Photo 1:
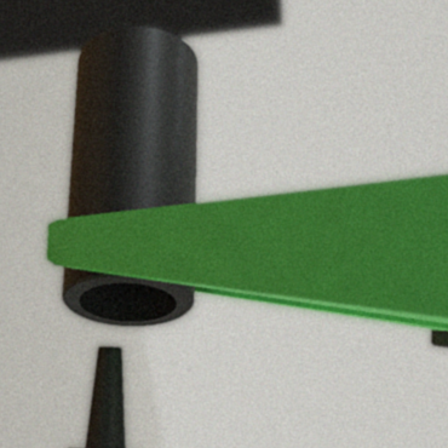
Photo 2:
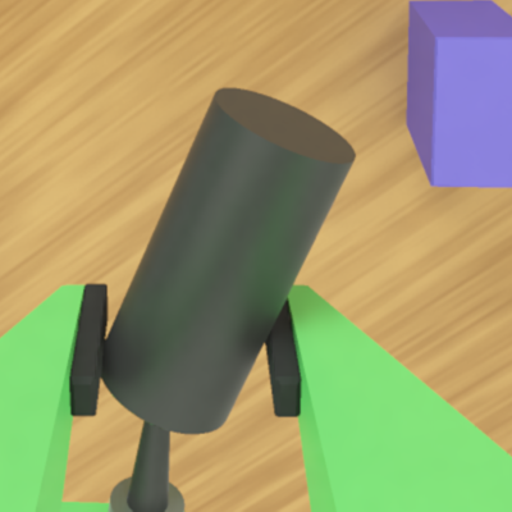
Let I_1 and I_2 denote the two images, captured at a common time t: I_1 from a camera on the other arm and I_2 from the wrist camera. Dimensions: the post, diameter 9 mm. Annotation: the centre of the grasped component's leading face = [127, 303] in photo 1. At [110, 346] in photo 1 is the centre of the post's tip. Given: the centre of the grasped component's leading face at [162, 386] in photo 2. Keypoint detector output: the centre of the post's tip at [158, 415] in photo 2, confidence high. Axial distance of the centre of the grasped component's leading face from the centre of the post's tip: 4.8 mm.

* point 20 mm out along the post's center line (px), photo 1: [118, 163]
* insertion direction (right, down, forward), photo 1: [-0.05, 1.00, -0.07]
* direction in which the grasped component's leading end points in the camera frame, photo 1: [-0.05, 0.94, -0.35]
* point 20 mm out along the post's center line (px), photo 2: [179, 243]
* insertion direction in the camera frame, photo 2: [-0.11, 0.95, 0.30]
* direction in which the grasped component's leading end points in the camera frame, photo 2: [-0.38, 0.89, 0.26]
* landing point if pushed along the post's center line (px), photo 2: [157, 425]
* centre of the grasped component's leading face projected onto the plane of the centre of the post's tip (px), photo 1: [125, 347]

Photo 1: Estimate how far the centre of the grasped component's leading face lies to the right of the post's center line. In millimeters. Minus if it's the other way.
1.7

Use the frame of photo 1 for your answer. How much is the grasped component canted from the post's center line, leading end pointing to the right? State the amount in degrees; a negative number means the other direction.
0

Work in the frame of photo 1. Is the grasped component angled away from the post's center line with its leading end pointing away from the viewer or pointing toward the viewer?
toward

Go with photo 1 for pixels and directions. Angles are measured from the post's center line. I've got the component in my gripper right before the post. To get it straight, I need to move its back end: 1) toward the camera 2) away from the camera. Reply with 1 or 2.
1

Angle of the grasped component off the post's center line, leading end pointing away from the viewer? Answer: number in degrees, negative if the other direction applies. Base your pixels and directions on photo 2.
-3

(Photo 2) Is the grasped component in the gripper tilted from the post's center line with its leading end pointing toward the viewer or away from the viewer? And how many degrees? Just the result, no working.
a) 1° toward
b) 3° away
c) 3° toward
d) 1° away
c
